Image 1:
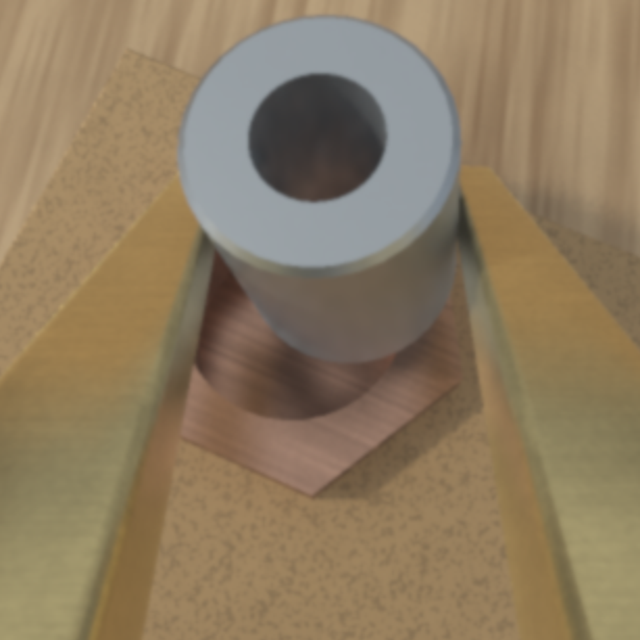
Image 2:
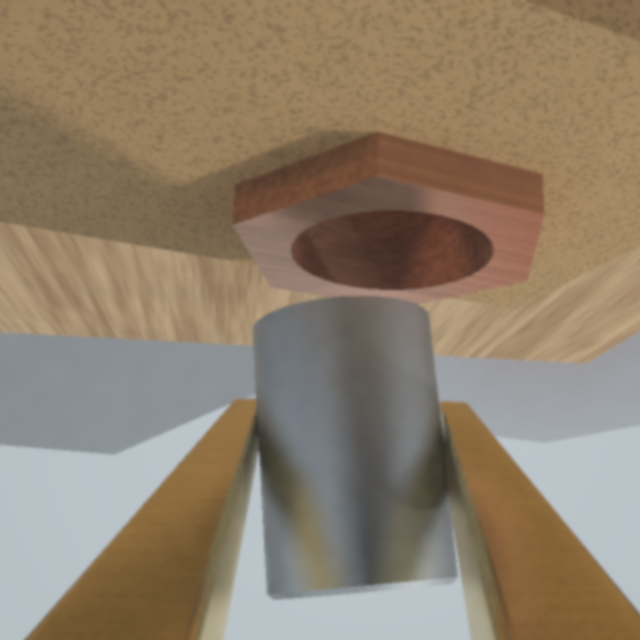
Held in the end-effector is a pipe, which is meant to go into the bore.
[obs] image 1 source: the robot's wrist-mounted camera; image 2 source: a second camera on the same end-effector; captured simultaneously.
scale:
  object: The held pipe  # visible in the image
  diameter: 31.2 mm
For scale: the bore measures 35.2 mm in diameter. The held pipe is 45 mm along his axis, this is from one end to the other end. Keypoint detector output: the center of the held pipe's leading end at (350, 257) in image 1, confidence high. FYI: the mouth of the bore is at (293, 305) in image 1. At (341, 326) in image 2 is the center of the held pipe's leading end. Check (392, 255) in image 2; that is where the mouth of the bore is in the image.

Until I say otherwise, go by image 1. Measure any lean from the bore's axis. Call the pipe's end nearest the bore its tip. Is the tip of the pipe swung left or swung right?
It's swung right.
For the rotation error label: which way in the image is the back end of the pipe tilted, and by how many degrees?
Left, 6°
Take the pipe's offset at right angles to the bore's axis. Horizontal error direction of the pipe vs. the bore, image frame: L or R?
R
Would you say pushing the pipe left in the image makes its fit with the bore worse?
No
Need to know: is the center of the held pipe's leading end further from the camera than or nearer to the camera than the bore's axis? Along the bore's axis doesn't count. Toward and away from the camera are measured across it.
further
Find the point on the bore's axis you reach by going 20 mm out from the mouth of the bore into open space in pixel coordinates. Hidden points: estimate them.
(289, 268)
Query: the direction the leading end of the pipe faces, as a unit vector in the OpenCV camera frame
[0.07, 0.39, 0.92]
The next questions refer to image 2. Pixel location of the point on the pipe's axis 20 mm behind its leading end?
(350, 438)
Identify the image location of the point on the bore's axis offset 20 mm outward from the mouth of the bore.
(391, 366)
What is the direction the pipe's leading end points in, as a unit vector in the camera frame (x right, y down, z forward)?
[-0.09, -0.97, 0.23]
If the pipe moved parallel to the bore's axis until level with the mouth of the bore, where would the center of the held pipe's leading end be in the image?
(342, 263)
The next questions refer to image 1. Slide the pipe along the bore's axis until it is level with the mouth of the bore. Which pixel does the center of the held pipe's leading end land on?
(349, 279)
